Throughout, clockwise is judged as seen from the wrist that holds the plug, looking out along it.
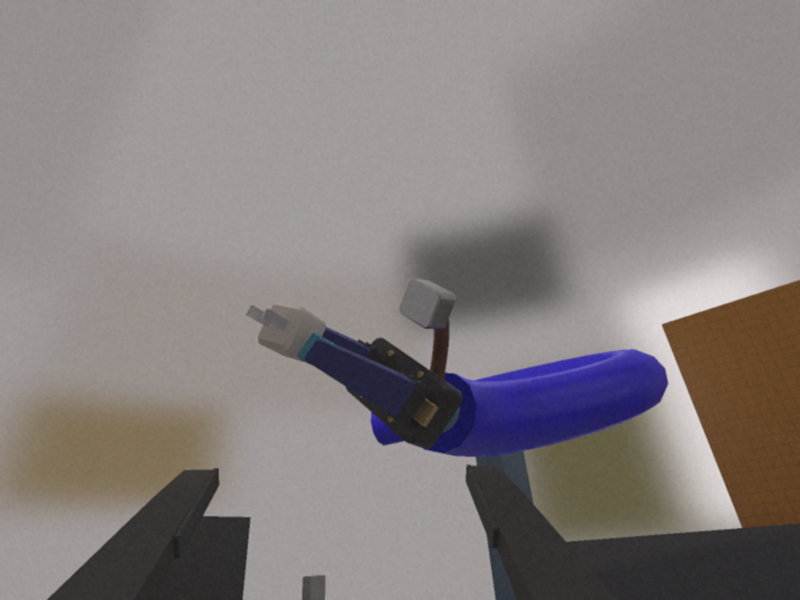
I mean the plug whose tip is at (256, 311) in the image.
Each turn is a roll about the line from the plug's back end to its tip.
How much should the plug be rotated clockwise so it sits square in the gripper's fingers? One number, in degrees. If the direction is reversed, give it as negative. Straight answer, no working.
-18
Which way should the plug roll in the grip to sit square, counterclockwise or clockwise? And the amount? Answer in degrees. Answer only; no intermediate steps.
Counterclockwise, 18 degrees
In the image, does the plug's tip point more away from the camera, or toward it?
Toward
